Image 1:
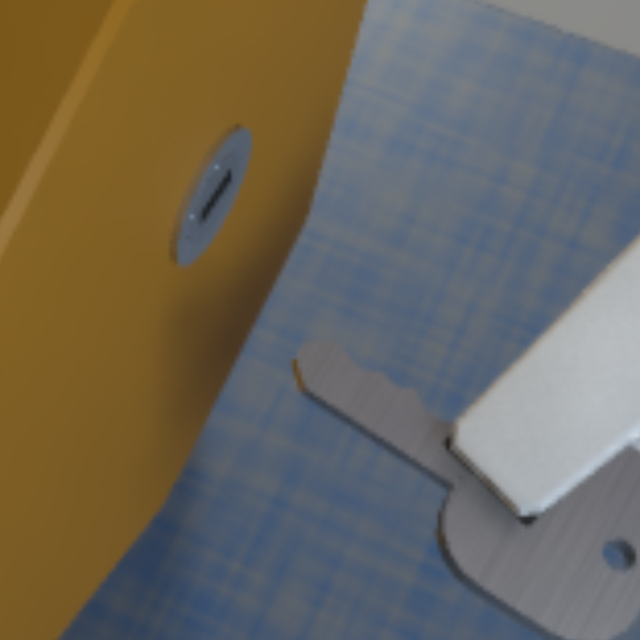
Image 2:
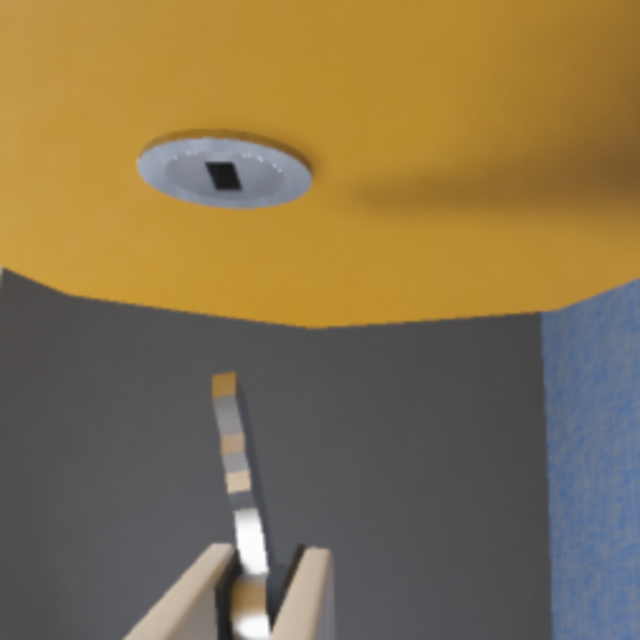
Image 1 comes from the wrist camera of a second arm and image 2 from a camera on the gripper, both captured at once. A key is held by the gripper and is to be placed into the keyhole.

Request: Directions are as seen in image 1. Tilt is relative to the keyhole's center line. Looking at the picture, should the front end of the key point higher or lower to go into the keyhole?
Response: lower
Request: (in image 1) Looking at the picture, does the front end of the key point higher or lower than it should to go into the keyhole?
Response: higher
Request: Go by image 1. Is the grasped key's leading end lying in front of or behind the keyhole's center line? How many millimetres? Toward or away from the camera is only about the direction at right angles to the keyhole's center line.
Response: 7.1 mm in front
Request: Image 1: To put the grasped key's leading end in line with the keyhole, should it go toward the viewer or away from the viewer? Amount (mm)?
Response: 7.1 mm away
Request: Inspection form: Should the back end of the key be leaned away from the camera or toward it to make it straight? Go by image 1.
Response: The back end should be leaned 10° toward the camera.
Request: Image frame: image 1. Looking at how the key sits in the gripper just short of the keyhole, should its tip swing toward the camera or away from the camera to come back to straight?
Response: Its tip should swing 10° away from the camera.
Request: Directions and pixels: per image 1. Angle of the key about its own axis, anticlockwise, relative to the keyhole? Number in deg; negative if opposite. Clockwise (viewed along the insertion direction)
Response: 4
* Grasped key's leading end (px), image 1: [298, 352]
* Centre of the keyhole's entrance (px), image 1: [214, 197]
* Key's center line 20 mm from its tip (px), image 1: [437, 443]
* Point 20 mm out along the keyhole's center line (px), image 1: [352, 263]
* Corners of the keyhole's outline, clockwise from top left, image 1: [230, 167], [230, 180], [199, 227], [199, 214]
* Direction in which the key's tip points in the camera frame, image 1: [-0.83, -0.53, 0.17]
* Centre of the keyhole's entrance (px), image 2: [224, 176]
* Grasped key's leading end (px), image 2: [225, 375]
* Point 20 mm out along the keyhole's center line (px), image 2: [209, 351]
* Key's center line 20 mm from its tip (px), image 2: [254, 536]
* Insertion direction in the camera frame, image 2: [0.00, -0.94, 0.35]
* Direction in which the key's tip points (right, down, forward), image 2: [-0.20, -0.93, 0.30]
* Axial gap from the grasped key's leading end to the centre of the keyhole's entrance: 20.1 mm
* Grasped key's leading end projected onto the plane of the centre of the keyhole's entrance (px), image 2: [236, 221]
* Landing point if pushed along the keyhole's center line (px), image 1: [157, 282]
